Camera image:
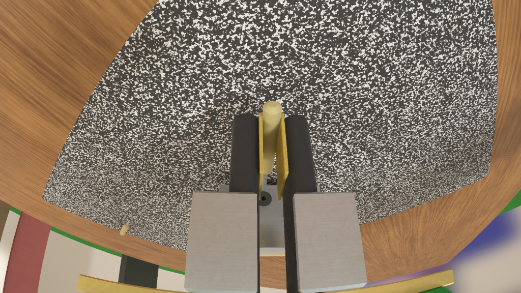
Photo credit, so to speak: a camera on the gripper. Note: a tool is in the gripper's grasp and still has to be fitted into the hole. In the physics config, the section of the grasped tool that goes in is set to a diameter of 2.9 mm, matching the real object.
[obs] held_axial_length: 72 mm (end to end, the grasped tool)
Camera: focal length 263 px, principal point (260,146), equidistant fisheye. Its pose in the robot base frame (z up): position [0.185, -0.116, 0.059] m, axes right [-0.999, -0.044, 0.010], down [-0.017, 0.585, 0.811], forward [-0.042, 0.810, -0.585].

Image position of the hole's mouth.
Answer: (263,198)

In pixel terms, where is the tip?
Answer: (263,189)

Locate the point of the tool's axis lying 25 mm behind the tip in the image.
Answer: (265,168)

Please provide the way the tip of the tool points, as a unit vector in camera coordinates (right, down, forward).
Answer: [-0.04, 0.59, 0.81]

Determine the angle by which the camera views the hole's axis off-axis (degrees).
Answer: 25

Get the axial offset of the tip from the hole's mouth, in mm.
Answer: 16.1

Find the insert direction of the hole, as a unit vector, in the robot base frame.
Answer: [0.00, 1.00, 0.00]

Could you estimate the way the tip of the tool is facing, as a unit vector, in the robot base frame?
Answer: [0.00, 1.00, 0.00]

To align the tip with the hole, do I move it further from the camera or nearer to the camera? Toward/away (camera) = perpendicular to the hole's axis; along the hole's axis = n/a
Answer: further

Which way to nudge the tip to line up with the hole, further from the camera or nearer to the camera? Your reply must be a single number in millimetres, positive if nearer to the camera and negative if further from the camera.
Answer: -1.9

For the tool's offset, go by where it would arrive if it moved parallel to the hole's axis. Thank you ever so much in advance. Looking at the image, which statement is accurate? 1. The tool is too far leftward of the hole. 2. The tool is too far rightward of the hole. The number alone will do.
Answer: 1

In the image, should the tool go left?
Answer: No

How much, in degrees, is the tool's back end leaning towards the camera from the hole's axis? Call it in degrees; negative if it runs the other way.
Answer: 0

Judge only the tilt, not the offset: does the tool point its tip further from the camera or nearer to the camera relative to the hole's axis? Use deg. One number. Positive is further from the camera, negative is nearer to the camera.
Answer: 0

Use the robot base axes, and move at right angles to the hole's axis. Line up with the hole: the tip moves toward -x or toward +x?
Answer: -x

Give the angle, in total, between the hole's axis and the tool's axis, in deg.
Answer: 0
